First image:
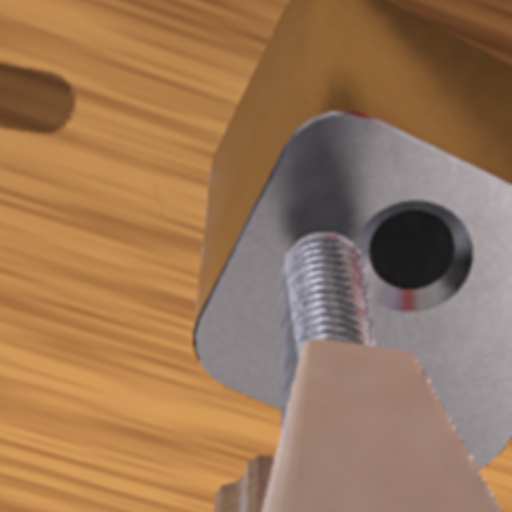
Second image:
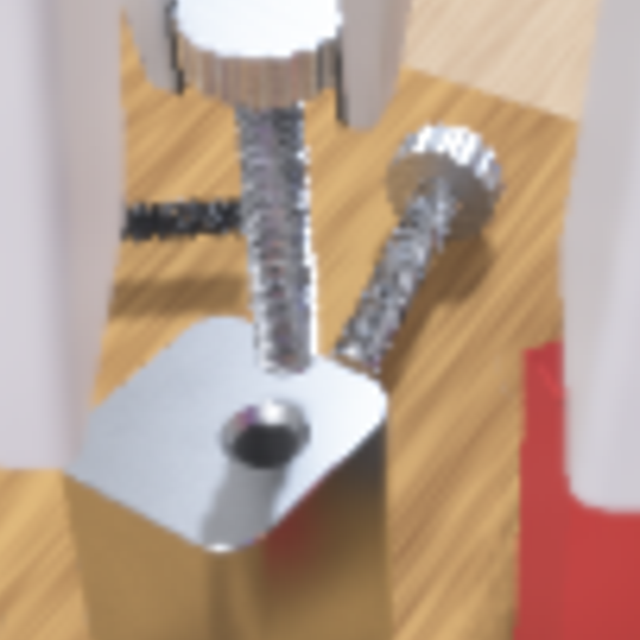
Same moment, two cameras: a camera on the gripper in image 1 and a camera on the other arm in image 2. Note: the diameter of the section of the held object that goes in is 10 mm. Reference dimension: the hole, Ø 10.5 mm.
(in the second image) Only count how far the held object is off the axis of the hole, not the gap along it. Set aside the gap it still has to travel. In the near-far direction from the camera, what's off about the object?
It's too far from the camera.
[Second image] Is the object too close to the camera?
No.
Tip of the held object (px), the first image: (323, 270)
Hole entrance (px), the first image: (412, 257)
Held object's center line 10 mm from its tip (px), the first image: (325, 309)
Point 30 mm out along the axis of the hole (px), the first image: (433, 380)
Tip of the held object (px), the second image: (286, 357)
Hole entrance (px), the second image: (265, 435)
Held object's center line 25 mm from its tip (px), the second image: (278, 233)
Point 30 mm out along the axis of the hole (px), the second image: (252, 289)
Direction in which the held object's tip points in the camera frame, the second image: [-0.01, 0.69, 0.72]
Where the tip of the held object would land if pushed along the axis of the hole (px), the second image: (289, 389)
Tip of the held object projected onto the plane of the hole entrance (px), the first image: (322, 245)
